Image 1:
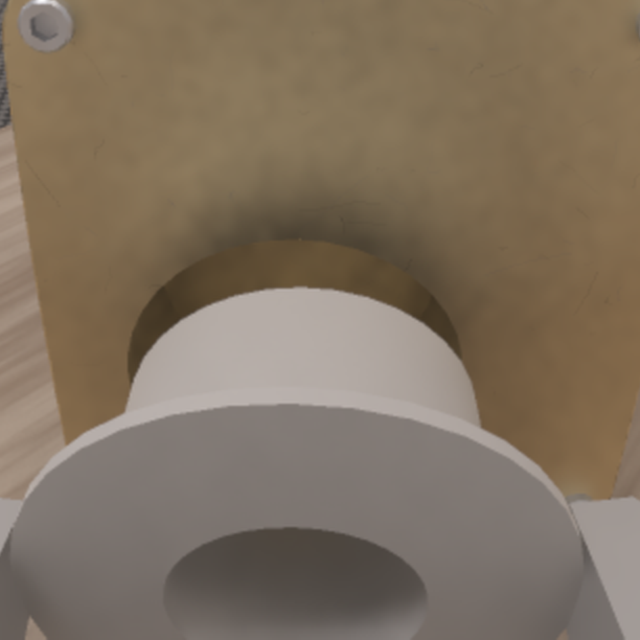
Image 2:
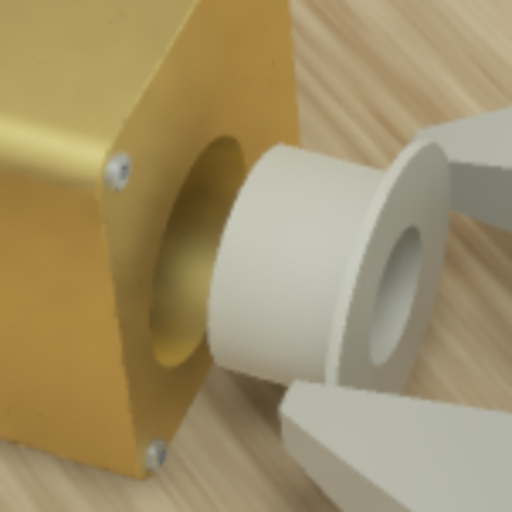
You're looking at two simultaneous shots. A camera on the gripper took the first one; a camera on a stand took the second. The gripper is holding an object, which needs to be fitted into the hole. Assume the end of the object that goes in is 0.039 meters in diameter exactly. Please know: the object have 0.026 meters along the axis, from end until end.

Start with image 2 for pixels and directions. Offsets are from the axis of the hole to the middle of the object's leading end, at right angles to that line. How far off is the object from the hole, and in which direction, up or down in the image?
1.6 mm up
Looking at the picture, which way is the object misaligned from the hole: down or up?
Up
